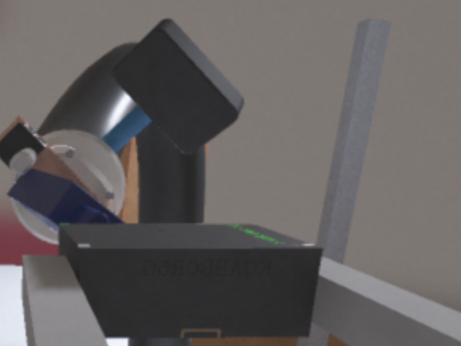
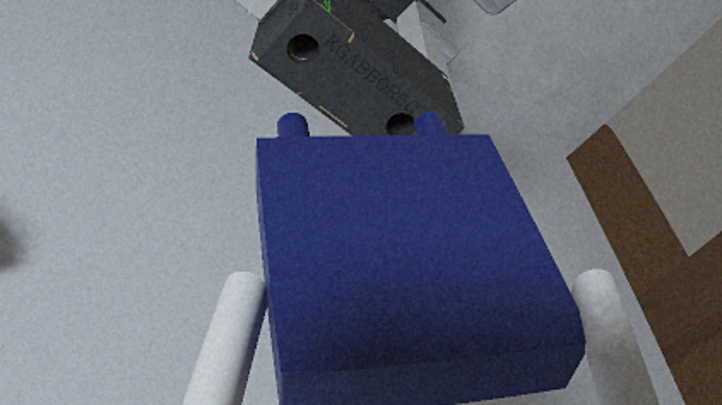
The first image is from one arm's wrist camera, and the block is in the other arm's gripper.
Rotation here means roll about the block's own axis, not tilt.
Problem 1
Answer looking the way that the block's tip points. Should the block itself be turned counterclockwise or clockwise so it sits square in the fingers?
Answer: counterclockwise
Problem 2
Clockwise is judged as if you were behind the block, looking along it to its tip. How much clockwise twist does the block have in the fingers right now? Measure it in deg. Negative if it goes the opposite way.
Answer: 10
